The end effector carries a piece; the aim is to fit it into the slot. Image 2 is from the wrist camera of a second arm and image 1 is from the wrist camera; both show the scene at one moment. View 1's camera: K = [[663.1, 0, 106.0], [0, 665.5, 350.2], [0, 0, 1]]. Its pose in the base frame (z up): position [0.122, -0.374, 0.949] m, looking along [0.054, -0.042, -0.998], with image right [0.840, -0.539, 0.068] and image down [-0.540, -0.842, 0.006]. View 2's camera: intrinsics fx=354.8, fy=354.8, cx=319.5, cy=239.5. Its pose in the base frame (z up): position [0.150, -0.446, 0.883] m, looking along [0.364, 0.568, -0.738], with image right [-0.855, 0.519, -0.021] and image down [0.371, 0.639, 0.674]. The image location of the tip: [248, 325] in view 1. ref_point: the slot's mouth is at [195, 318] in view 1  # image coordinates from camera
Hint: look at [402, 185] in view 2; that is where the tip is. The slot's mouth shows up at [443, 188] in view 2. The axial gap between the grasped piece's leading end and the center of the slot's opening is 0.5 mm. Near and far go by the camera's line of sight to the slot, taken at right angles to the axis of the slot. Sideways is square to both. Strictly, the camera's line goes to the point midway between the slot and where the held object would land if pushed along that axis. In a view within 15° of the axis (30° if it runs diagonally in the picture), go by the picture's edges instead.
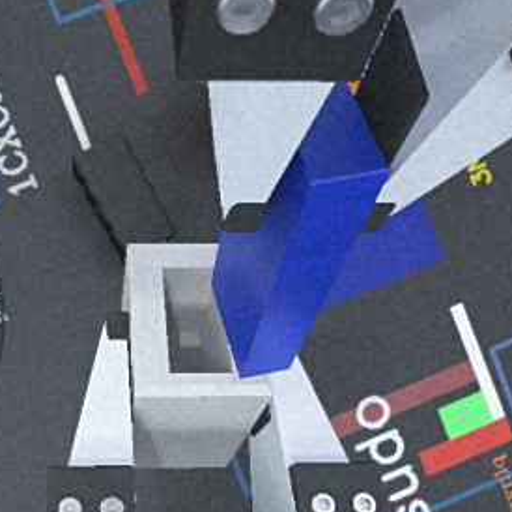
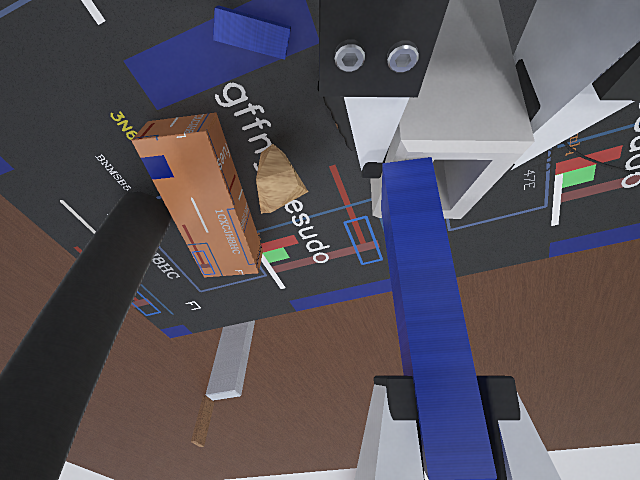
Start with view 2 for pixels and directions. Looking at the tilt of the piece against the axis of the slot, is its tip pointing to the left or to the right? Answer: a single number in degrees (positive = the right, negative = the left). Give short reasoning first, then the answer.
Tip at [402, 185]
50 mm back along its center line: [437, 397]
If it were straight, that would be at [422, 397]
The difference has a component of 14.8 px to the right
At about 5.02 px/mm, that's 14.8 / 5.02 = 2.9 mm
Its tail end leans asin(2.9 / 50) = 3° that way, so its tip points to the left
Answer: -3

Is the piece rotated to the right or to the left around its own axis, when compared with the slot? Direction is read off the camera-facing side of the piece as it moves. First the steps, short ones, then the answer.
Across its tip, its midline runs from [381, 187] to [424, 182]
Matched to the slot, that would run from [381, 186] to [423, 184]
So it's rolled about 9° to the left
Answer: Left

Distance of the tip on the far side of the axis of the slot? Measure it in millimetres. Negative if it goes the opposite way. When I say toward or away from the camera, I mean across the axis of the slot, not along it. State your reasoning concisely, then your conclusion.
View 2: tip at [402, 185], slot at [443, 188]
View 1: tip at [248, 325], slot at [195, 318]
Let g be the gap along the axis, d the offset away from view 2's camera, and s the offset to the right in view 2
s ≈ -10.0 mm
In view 2 it looks -2.5 mm out along the axis: 0.89 g + 0.46 d + 0.03 s = -2.5
In view 1 it looks 11.6 mm across the axis (right is positive): -0.63 d - 0.78 s = 11.6
Solving: g = 0.6 mm, d = -6.0 mm
Answer: -6.0

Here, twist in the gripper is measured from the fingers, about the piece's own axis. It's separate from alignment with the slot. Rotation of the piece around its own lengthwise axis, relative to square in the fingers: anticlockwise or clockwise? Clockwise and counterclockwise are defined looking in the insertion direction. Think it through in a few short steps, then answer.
Across its tip, its midline runs from [381, 187] to [424, 182]
Square in the fingers, that would run from [381, 186] to [423, 184]
So it's rolled about 9° anticlockwise
Answer: Anticlockwise

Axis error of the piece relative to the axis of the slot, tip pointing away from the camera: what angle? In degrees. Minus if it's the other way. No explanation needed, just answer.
-1
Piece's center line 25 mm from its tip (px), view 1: [269, 261]
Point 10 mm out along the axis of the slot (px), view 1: [202, 294]
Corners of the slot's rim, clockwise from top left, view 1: [161, 267], [219, 267], [232, 372], [169, 373]
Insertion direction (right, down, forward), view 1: [-0.03, 0.45, 0.89]
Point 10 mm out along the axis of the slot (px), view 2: [448, 223]
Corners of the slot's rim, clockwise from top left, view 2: [434, 159], [493, 159], [450, 210], [405, 210]
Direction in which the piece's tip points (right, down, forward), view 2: [-0.06, -0.93, 0.35]
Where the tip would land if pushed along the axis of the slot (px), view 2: [402, 183]
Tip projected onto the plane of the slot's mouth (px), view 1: [247, 326]
